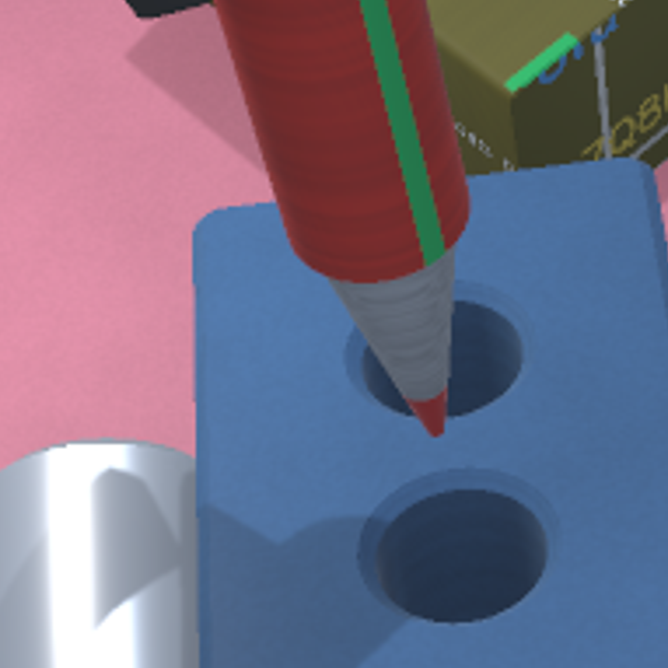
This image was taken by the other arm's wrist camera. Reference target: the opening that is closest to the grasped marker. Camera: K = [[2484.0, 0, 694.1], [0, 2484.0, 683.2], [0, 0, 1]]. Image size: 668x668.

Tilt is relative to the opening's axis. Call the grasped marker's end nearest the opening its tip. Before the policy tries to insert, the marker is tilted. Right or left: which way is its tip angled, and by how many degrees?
Right, 3 degrees
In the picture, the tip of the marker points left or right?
right
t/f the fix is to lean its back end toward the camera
false
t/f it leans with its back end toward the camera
true
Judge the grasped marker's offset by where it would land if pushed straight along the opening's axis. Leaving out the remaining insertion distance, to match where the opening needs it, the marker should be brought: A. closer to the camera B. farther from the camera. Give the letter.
A
